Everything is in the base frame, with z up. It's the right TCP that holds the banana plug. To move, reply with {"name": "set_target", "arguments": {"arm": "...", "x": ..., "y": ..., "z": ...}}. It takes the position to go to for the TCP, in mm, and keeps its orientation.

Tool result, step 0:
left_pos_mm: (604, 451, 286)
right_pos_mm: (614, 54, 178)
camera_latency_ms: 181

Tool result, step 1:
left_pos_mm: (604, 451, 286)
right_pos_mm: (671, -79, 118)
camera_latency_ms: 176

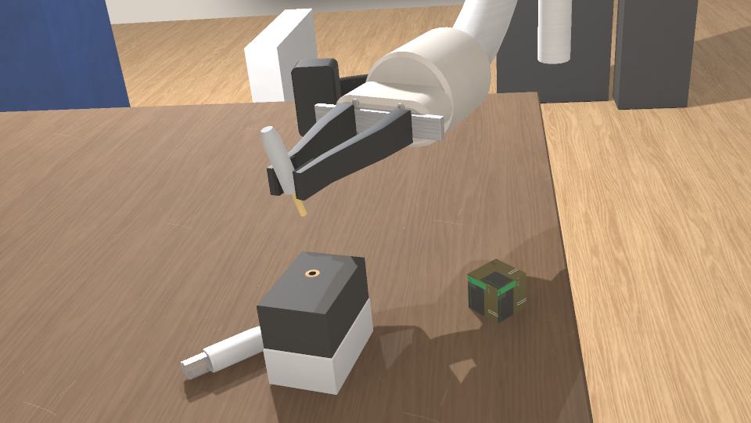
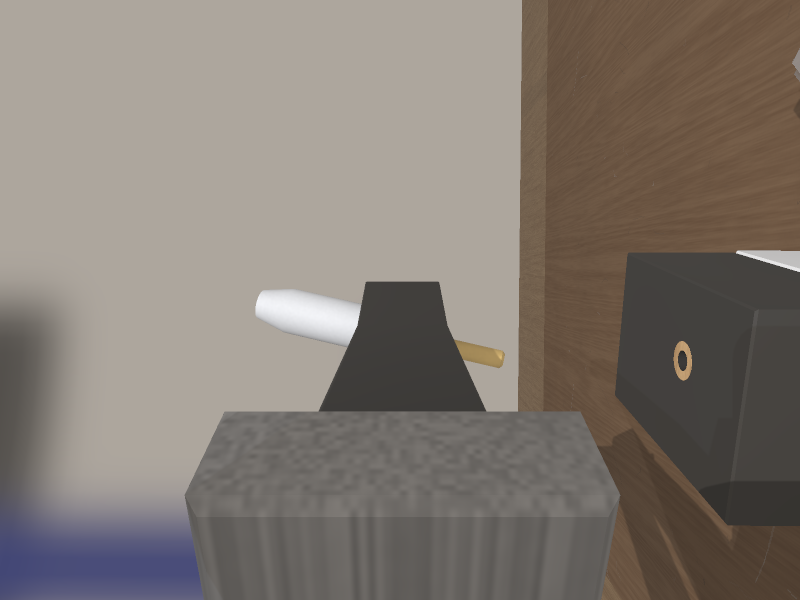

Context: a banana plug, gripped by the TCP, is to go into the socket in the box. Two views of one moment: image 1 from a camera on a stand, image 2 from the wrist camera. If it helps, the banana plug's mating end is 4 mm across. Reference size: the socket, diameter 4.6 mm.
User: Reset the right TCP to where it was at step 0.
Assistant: {"name": "set_target", "arguments": {"arm": "right", "x": 614, "y": 54, "z": 178}}

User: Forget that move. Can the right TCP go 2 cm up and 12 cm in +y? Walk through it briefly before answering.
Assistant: Now at (671, -79, 118)
Move by (0, 120, 20)
x: 671 + 0 = 671
y: -79 + 120 = 41
z: 118 + 20 = 138
Answer: {"name": "set_target", "arguments": {"arm": "right", "x": 671, "y": 41, "z": 138}}
